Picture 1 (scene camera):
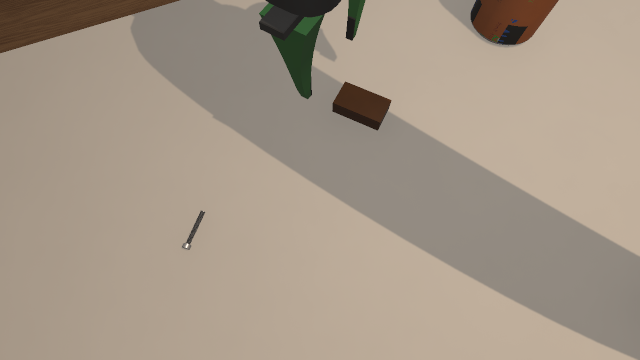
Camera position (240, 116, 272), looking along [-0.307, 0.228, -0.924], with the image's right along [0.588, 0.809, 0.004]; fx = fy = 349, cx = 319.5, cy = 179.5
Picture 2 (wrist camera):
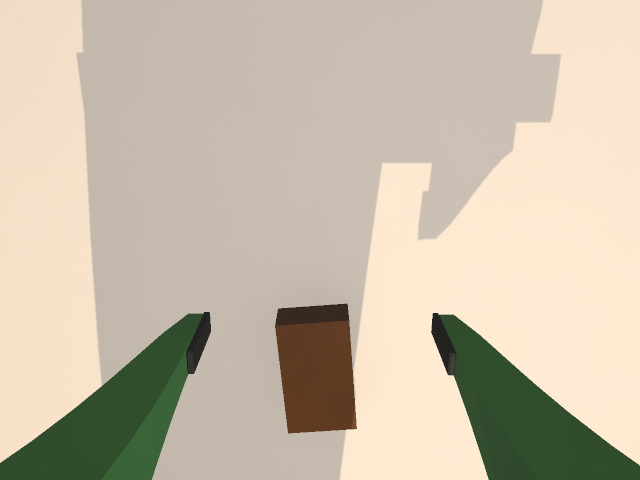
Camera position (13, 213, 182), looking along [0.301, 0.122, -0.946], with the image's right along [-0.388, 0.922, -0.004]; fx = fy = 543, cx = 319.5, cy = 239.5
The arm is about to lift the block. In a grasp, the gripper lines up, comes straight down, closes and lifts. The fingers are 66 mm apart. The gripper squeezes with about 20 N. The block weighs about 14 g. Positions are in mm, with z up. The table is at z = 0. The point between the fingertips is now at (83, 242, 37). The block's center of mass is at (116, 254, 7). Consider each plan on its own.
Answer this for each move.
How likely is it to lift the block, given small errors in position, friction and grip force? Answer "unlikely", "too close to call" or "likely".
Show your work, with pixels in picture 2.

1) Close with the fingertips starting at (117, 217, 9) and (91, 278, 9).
Open fingertips: (222, 338) and (405, 339)
Their height above the table: 9 mm
Way in: clear.
The fingers overlap it by 5 mm from their tips.
Width at the pads: 26 mm
Once gripped, the pads press on it about 5° from head-on.
Weight: about 14 g
Center of mass: (317, 368), 14 mm horizontally from the middle of where it's gripped
The pads can hold that.
Answer: likely

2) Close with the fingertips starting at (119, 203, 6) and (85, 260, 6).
Open fingertips: (185, 325) and (365, 304)
Their height above the table: 6 mm
Way in: clear.
The fingers overlap it by 8 mm from their tips.
They meet a corner or a slope.
That's too steep for friction to hold.
Answer: unlikely

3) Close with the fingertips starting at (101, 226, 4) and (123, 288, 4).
Open fingertips: (260, 304) and (390, 408)
Their height above the table: 4 mm
Way in: clear.
The fingers overlap it by 10 mm from their tips.
Width at the pads: 36 mm
Once gripped, the pads press on it about 10° from head-on.
Weight: about 14 g
Center of mass: (317, 368), 7 mm horizontally from the middle of where it's gripped
The pads can hold that.
Answer: likely

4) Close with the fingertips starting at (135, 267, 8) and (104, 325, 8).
Open fingertips: (329, 422) and (502, 409)
Their height above the table: 8 mm
Way in: a finger hits the block at (328, 430).
Answer: unlikely

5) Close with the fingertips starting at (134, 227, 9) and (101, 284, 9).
Open fingertips: (231, 386) and (408, 366)
Their height above the table: 9 mm
Way in: clear.
The fingers overlap it by 4 mm from their tips.
Width at the pads: 25 mm
Once gripped, the pads press on it head-on.
Weight: about 14 g
Center of mass: (317, 368), 2 mm horizontally from the middle of where it's gripped
The pads can hold that.
Answer: likely

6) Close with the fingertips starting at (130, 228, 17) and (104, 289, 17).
Open fingertips: (233, 389) and (419, 390)
Their height above the table: 17 mm
Way in: clear.
Between the pads: nothing. They close 4 mm short of it.
Answer: unlikely
